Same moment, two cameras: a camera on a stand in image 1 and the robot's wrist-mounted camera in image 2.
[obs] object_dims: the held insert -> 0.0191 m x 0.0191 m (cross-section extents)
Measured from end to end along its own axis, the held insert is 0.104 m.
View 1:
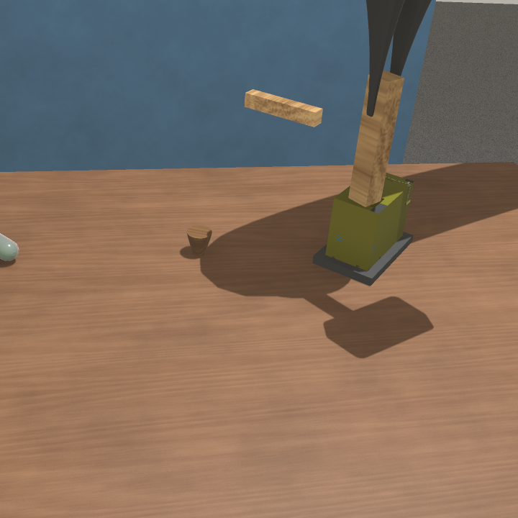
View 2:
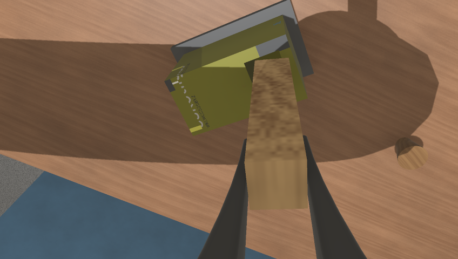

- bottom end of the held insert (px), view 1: (364,199)
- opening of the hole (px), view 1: (368,199)
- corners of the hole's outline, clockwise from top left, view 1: (351,200), (362,191), (384,198), (374,208)
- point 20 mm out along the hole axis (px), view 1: (371,177)
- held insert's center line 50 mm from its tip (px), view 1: (374,143)
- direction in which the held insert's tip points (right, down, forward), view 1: [-0.07, 0.84, 0.54]
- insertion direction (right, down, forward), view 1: [-0.08, 0.84, 0.54]
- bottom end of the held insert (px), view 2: (272,75)
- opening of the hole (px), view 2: (267,73)
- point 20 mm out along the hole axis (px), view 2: (267,85)
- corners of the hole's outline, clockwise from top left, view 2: (243,63), (278,50), (290,83), (256,94)
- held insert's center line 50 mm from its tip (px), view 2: (274,112)
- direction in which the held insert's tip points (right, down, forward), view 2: [0.10, -0.47, 0.88]
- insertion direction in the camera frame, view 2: [0.10, -0.47, 0.87]
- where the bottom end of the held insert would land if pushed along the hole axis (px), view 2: (272,74)
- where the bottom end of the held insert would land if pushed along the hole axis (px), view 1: (364,199)
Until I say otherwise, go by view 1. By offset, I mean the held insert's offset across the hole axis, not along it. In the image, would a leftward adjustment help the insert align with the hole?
No
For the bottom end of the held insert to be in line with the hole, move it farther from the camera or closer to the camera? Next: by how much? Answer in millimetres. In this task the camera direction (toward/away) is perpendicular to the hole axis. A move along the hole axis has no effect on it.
farther, 1.6 mm
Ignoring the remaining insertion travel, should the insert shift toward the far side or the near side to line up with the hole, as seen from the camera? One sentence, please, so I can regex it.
It should shift toward the far side.
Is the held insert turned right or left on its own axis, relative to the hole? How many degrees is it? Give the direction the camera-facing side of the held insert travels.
left, 16°
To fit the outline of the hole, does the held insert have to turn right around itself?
yes
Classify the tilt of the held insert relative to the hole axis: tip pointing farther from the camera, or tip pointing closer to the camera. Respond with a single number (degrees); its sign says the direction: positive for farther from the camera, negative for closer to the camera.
0
